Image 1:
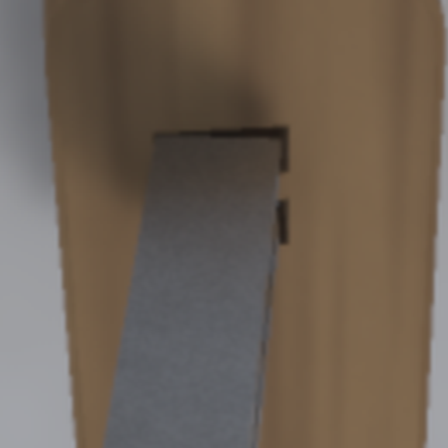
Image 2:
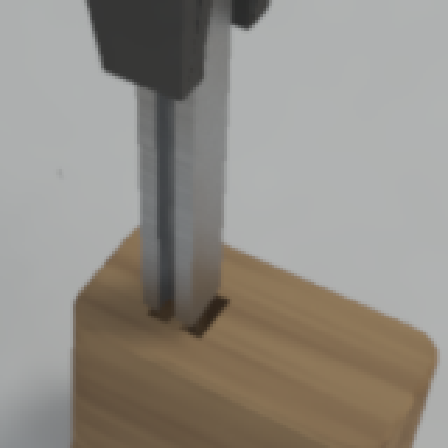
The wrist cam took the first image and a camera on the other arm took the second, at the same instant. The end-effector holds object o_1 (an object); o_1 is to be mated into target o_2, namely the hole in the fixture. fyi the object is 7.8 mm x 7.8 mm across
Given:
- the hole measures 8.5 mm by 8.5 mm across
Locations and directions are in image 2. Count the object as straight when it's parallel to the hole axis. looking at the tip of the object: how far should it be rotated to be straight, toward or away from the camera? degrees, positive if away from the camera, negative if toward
-7°
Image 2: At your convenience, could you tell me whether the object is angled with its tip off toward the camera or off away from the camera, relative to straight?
Away
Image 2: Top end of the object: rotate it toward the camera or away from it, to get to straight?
Away
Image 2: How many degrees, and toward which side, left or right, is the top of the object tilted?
3 degrees, left
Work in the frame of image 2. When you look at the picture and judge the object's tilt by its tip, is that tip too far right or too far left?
The tip is too far right.
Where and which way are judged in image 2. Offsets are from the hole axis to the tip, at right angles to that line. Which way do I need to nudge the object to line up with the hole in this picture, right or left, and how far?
Right, 1.1 mm
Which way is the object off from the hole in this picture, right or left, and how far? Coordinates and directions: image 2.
Left, 1.1 mm
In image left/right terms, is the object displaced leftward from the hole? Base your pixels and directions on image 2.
Yes
